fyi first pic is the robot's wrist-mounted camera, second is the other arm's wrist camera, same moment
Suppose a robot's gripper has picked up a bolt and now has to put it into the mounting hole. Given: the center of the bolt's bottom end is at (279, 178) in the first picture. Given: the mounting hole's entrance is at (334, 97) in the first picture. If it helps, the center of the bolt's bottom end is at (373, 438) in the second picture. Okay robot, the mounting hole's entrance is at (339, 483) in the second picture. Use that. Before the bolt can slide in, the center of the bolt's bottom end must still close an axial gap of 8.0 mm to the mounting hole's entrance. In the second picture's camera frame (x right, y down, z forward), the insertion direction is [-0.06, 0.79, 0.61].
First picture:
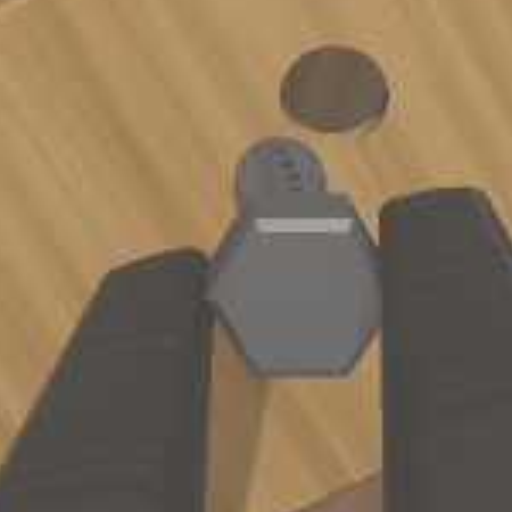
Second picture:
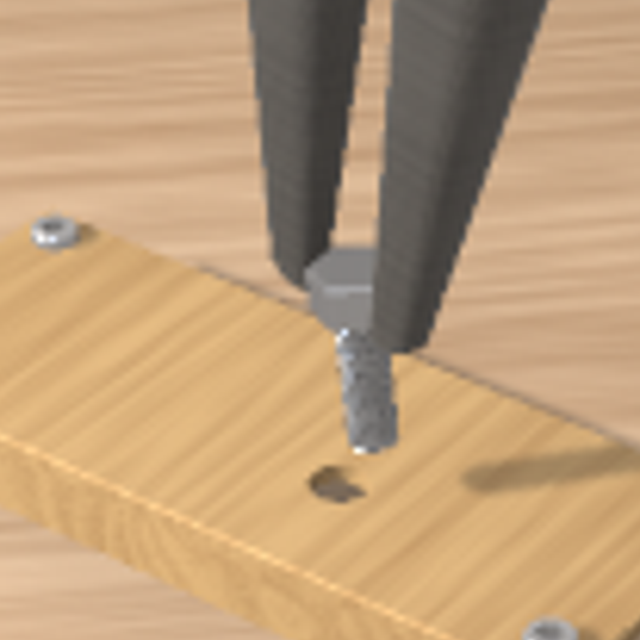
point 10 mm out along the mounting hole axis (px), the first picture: (339, 155)
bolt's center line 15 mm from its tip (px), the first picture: (293, 254)
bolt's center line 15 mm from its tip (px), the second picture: (360, 328)
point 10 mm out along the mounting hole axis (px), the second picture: (340, 412)
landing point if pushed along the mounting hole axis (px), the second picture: (372, 495)
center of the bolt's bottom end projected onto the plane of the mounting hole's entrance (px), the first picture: (277, 131)

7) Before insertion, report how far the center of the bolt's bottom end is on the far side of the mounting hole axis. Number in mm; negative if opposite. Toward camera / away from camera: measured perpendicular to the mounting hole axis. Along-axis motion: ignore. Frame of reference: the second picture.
-2.3

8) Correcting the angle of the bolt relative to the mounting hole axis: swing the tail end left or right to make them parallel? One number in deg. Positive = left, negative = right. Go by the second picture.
-6

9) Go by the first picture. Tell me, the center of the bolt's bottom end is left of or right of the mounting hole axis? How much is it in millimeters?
3.9 mm left
